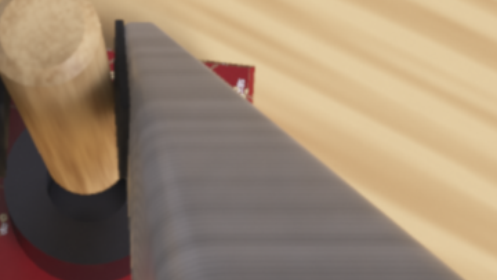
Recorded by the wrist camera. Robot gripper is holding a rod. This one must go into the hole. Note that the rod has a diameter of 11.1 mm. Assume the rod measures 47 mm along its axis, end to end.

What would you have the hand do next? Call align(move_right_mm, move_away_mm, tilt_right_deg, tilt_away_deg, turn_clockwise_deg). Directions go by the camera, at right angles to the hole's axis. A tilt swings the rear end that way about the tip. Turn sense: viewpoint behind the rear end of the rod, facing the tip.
align(0.1, -1.1, 5, 6, 0)
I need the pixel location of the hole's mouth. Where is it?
(88, 179)
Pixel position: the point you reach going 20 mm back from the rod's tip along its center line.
(71, 110)
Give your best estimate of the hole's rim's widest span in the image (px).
86
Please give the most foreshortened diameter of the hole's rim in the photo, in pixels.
82
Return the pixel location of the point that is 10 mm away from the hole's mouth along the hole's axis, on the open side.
(88, 153)
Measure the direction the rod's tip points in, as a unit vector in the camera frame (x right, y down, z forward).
[0.12, 0.42, 0.90]
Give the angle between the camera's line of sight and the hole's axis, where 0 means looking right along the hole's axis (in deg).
19.7
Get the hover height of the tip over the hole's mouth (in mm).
6.8
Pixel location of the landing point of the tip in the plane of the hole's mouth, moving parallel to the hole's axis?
(88, 172)
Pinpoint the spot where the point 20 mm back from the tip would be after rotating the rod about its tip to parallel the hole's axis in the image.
(85, 94)
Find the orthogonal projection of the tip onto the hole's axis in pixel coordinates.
(88, 162)
